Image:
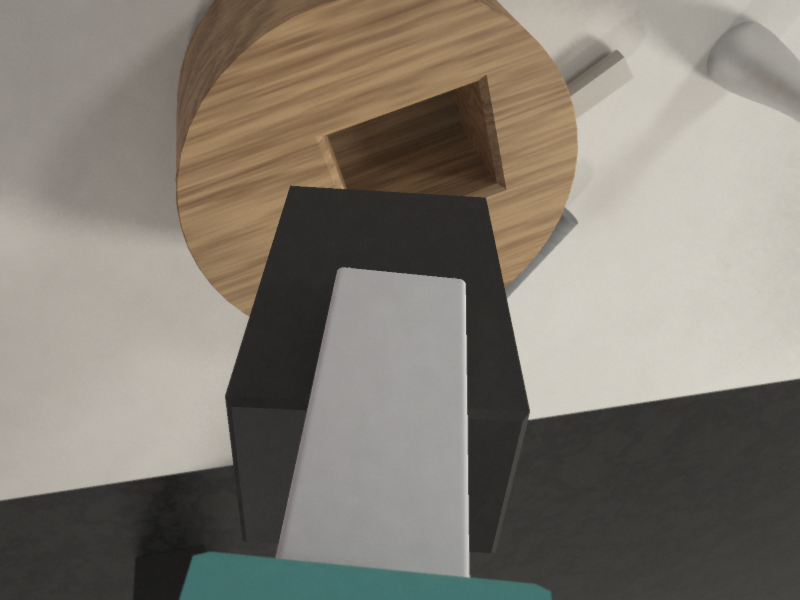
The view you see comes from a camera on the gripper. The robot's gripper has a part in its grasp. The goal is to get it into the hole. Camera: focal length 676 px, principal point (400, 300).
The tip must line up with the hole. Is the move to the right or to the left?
right

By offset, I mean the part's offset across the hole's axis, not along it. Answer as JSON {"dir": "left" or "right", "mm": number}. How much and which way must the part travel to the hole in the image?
{"dir": "right", "mm": 16.3}

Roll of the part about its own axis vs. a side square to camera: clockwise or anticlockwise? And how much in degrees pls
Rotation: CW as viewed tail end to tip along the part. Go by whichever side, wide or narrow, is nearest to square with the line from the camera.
clockwise, 0.5°

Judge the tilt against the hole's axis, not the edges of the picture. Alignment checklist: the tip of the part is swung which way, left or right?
right

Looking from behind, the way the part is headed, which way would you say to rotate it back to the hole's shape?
Counterclockwise.

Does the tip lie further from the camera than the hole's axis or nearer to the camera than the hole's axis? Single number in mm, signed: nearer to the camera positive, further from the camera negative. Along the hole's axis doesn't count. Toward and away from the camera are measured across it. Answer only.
7.7

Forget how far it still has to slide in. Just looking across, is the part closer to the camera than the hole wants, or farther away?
closer

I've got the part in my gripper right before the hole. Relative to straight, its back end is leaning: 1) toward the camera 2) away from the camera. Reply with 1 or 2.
1

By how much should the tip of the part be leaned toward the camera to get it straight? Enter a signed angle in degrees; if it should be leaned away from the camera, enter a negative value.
10.7°

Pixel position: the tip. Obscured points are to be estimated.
(384, 254)

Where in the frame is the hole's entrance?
(417, 164)

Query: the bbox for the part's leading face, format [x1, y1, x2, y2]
[295, 188, 480, 312]

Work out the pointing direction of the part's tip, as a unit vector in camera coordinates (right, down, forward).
[0.01, -0.59, 0.81]

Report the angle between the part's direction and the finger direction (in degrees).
6.4°

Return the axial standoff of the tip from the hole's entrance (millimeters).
39.3 mm

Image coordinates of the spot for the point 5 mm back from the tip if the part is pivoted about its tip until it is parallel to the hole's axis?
(389, 267)

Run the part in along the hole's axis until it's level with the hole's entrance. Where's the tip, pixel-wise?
(353, 166)
